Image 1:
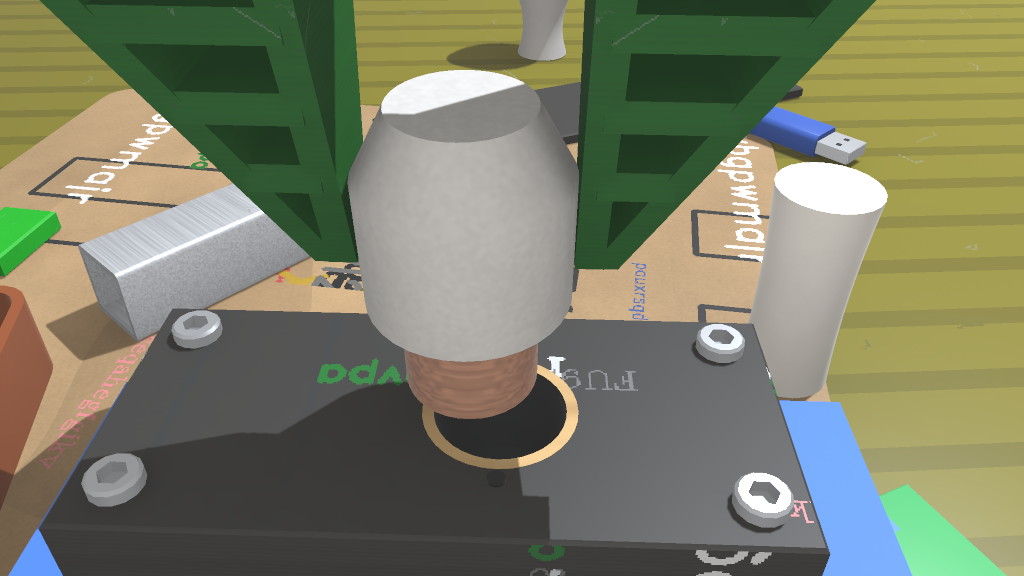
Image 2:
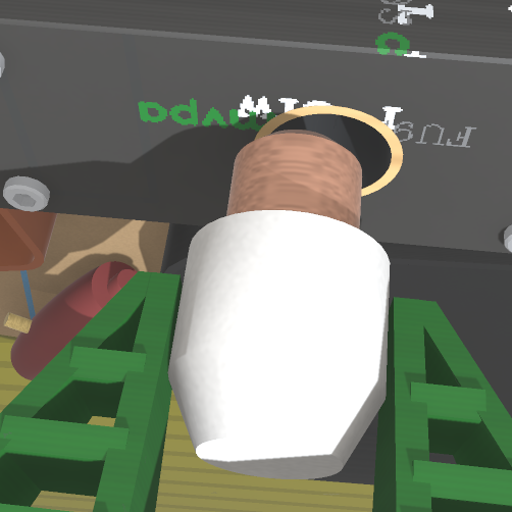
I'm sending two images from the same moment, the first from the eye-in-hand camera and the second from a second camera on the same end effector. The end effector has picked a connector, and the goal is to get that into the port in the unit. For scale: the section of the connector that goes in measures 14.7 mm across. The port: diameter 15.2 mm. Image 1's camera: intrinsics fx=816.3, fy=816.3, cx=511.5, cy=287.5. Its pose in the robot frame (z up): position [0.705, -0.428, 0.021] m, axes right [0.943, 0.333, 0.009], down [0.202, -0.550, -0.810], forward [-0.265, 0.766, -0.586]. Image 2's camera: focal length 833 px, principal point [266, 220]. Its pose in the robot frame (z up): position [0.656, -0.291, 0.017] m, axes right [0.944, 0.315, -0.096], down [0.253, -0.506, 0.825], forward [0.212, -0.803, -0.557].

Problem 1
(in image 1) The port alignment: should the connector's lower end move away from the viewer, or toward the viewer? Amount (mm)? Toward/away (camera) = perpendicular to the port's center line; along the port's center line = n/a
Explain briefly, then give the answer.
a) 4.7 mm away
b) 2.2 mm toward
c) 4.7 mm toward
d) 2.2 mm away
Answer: Image 1: tip at [472, 383], port at [500, 409]
Image 2: tip at [299, 156], port at [327, 156]
Let g be the gap along the axis, d the offset away from image 1's camera, and s the offset to the right in image 1
s ≈ -3.1 mm
In image 1 it looks 2.9 mm out along the axis: 0.72 g + 0.7 d + 0.02 s = 2.9
In image 2 it looks 0.2 mm out along the axis: 0.78 g - 0.62 d - 0.02 s = 0.2
Solving: g = 1.9 mm, d = 2.2 mm
Answer: b
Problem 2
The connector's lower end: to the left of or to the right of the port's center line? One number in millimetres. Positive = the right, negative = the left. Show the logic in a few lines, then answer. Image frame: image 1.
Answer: Tip at [472, 383], port at [500, 409]
Gap along the axis ≈ 2.0 mm
Pushed straight in, it lands at [473, 396]
Its miss has a component of 26.9 px to the left
Scale that way ≈ 8.67 px/mm
Offset = 26.9 / 8.67 = 3.1 mm
Answer: -3.1
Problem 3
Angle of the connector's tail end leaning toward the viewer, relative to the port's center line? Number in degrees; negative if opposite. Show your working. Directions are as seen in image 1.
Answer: Tip at [472, 383]
30 mm back along its center line: [463, 154]
If it were straight, that would be at [466, 145]
The difference has a component of 8.3 px toward the viewer
At about 4.85 px/mm, that's 8.3 / 4.85 = 1.7 mm
Its tail end leans asin(1.7 / 30) = 3° that way, so its tip points away from the viewer
Answer: +3
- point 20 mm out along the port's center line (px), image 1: [500, 264]
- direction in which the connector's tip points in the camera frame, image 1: [0.00, 0.78, 0.63]
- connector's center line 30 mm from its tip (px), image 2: [274, 407]
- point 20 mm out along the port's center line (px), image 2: [316, 304]
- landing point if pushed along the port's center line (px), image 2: [300, 143]
